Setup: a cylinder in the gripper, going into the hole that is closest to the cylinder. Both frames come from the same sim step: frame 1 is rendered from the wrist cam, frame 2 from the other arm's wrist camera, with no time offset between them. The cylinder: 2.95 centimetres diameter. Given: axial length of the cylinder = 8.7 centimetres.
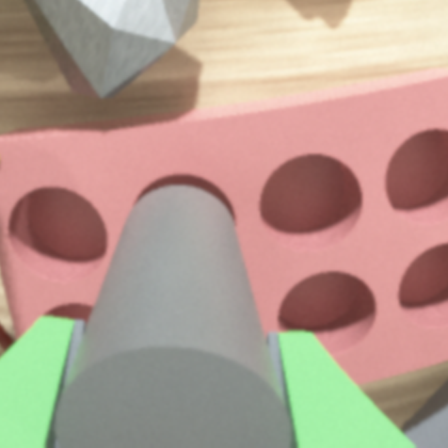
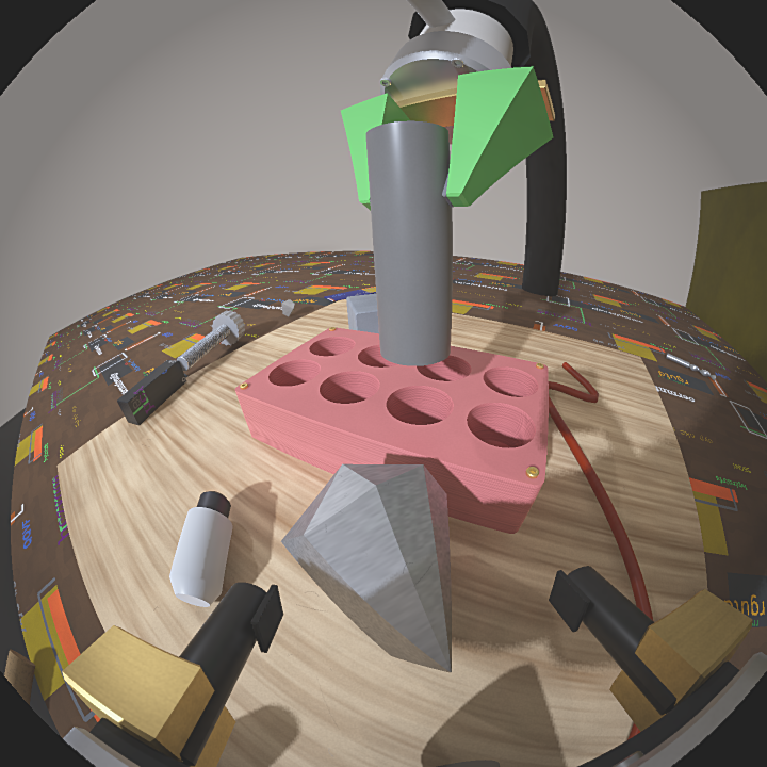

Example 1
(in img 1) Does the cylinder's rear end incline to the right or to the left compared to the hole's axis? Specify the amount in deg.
1.4° right
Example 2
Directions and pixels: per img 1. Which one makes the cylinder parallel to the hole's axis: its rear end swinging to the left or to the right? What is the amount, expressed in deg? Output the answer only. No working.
1.4° left
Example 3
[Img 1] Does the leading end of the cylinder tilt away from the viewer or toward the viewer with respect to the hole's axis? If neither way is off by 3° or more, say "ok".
ok
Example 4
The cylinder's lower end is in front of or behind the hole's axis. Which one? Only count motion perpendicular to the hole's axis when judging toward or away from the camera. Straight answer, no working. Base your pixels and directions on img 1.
in front
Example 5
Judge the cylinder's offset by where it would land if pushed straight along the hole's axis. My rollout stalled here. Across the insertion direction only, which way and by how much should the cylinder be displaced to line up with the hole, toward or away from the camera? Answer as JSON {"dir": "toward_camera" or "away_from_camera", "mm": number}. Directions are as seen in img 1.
{"dir": "away_from_camera", "mm": 4.8}
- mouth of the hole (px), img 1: (182, 223)
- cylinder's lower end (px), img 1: (179, 239)
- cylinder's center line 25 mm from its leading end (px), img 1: (178, 273)
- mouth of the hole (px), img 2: (419, 403)
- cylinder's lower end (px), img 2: (415, 349)
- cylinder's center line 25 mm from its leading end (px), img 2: (414, 291)
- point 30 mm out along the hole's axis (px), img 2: (421, 346)
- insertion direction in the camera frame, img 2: [0.04, 0.85, 0.52]
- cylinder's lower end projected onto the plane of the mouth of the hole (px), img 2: (414, 408)
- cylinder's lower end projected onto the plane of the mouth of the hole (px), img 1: (183, 209)
